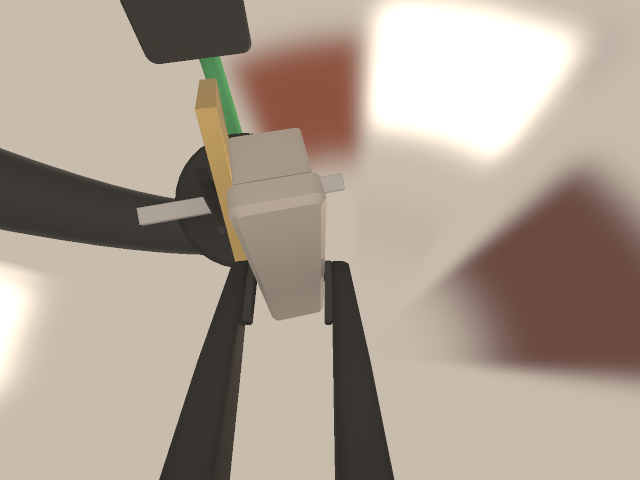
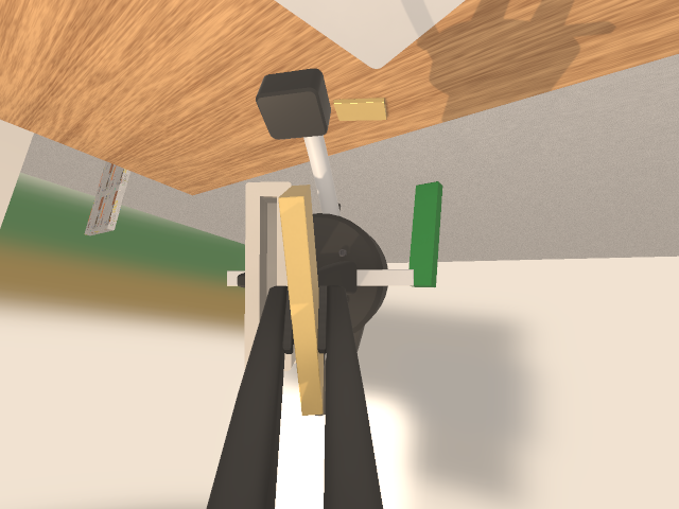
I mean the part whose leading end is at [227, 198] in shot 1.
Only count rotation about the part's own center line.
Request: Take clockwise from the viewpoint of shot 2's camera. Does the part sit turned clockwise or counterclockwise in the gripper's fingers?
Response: Counterclockwise
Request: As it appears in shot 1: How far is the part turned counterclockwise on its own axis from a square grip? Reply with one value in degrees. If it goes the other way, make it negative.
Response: -3
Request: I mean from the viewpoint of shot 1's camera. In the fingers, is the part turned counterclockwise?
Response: No
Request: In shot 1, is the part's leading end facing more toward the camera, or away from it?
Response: Toward
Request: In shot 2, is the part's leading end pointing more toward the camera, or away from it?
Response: Away
